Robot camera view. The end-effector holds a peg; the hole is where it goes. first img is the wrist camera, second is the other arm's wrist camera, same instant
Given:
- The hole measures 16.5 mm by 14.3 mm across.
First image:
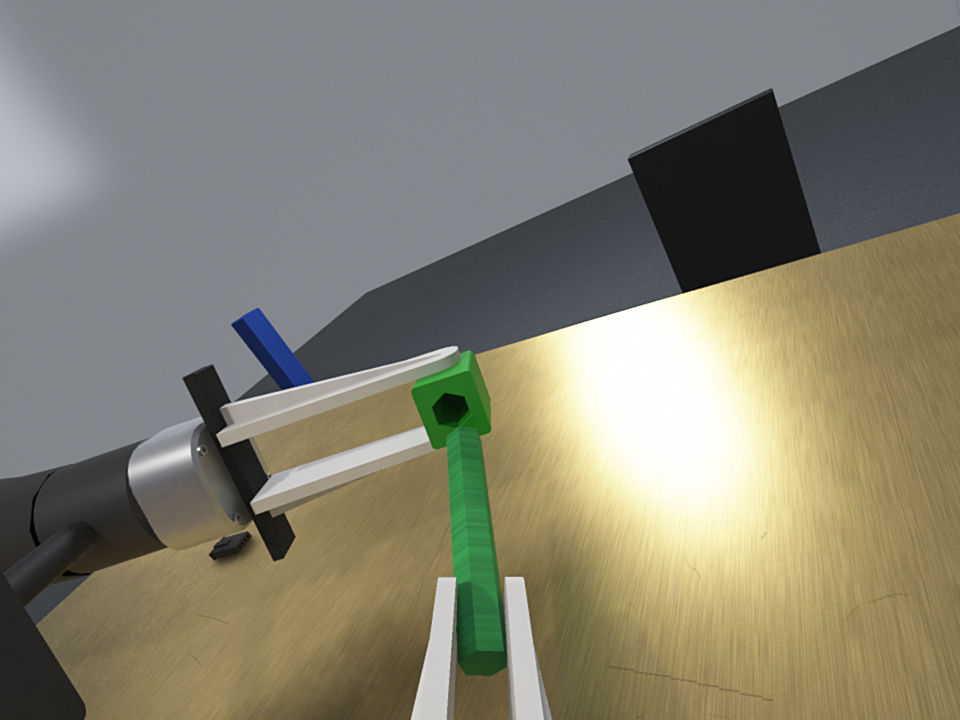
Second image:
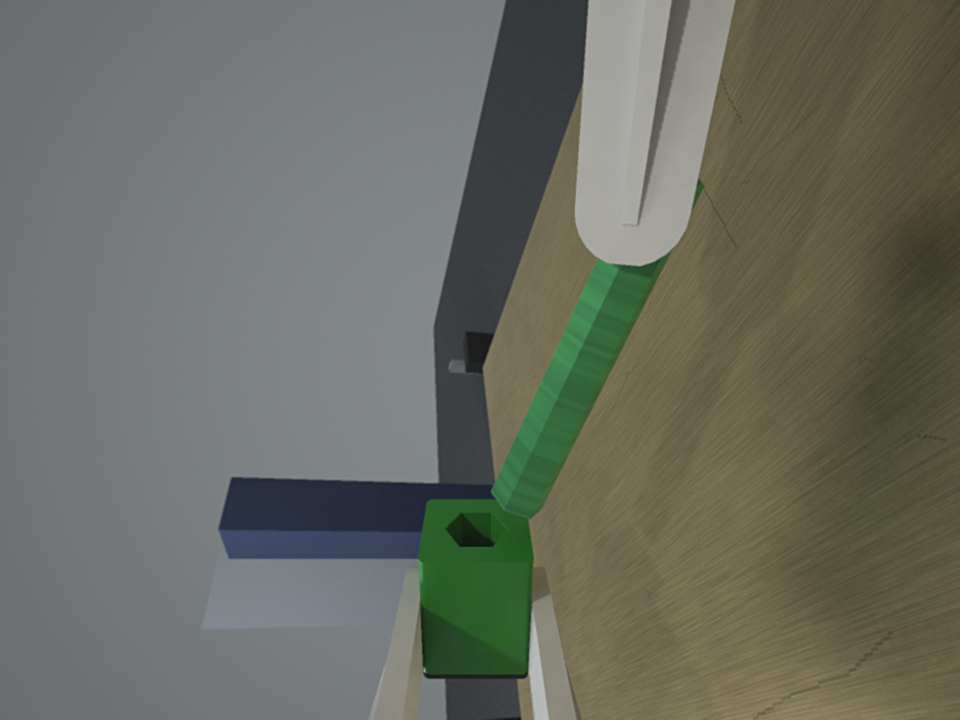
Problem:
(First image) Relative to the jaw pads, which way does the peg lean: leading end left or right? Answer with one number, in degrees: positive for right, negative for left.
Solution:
-5

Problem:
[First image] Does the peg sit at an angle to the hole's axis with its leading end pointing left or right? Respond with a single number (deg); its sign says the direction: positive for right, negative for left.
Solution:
-8

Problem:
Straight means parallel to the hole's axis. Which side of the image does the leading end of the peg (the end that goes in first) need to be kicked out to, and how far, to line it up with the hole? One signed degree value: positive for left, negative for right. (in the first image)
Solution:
-8°

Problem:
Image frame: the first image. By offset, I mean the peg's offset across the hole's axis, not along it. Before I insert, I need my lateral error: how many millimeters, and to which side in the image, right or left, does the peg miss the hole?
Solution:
6.7 mm, right

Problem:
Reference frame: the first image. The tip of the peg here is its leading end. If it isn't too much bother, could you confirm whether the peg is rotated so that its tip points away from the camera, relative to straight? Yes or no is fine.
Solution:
No

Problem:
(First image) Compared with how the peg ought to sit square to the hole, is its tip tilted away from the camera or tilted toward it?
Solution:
Toward it

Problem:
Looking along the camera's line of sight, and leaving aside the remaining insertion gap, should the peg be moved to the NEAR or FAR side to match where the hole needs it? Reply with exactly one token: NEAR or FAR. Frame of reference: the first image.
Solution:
NEAR

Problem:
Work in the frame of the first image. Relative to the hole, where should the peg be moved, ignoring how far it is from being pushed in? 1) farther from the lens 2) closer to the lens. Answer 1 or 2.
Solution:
2

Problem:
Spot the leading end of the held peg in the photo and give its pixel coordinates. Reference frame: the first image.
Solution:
(464, 439)

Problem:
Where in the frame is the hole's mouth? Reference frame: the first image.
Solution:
(451, 411)

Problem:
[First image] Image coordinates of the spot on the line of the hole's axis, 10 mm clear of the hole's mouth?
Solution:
(449, 419)

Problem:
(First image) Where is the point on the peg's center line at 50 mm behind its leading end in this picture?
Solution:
(473, 544)

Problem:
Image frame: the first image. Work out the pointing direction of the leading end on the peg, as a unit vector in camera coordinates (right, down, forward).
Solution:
[-0.09, -0.56, 0.83]

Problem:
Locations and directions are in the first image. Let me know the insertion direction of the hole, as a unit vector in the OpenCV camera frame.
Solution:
[0.01, -0.24, 0.97]

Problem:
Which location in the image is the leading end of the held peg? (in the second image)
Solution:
(516, 500)

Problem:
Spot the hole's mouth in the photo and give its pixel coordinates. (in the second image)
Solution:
(476, 528)

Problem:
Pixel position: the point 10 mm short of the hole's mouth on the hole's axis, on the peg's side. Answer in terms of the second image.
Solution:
(476, 496)

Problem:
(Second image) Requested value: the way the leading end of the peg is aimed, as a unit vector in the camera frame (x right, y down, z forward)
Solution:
[-0.36, 0.88, 0.33]

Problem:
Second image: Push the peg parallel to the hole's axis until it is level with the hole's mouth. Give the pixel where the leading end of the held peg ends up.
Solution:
(515, 523)

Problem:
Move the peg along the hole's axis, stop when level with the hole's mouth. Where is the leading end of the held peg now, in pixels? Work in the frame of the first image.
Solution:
(464, 432)
